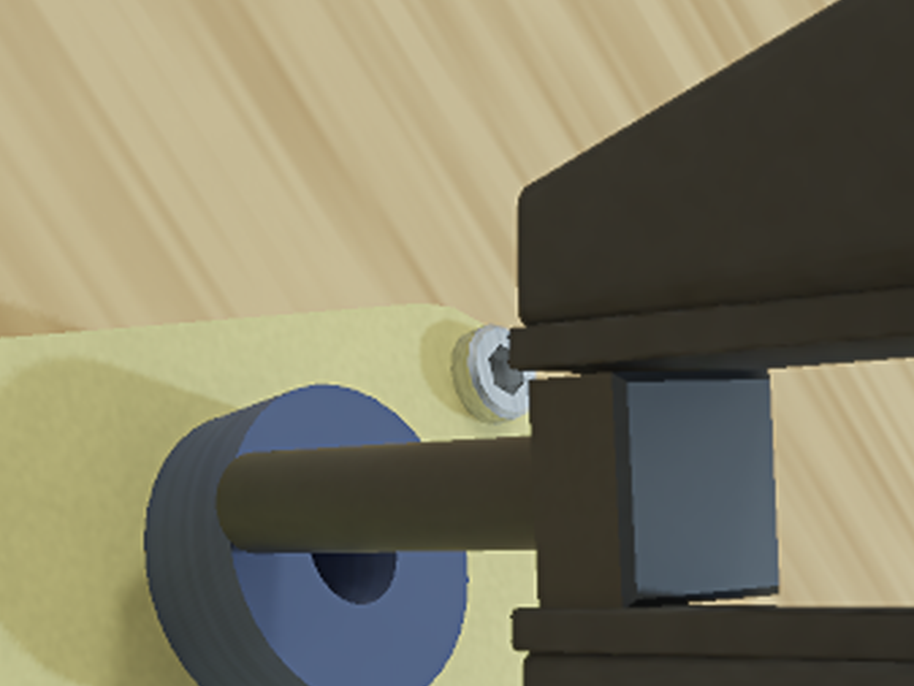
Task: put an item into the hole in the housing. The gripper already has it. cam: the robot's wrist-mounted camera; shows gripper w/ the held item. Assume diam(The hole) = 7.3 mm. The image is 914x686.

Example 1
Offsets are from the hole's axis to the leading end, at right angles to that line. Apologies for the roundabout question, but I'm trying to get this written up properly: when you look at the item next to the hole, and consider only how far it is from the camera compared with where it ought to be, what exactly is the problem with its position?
It's too close to the camera
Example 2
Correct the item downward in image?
Yes
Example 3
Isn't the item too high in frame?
Yes
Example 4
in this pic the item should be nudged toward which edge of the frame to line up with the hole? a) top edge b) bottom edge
b
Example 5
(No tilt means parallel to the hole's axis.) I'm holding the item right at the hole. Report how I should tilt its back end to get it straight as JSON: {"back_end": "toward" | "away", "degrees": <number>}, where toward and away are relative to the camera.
{"back_end": "away", "degrees": 7}
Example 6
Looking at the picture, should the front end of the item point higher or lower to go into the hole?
lower
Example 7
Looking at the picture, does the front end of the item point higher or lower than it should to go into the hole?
higher
